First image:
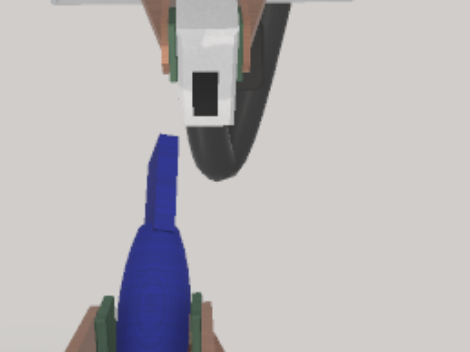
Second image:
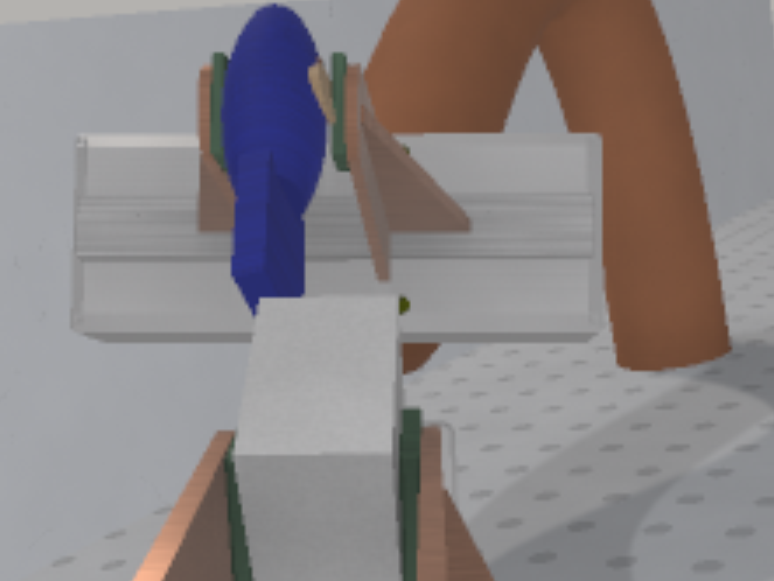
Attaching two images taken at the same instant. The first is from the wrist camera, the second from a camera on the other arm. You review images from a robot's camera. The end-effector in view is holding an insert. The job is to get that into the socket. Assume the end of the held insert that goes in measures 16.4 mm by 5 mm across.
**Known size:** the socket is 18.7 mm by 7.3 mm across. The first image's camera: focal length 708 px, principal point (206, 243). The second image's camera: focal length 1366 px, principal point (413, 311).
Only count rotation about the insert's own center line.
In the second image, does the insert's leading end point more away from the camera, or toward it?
Toward
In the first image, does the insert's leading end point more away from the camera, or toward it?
Away
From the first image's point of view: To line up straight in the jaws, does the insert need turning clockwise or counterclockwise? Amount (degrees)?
15° counterclockwise
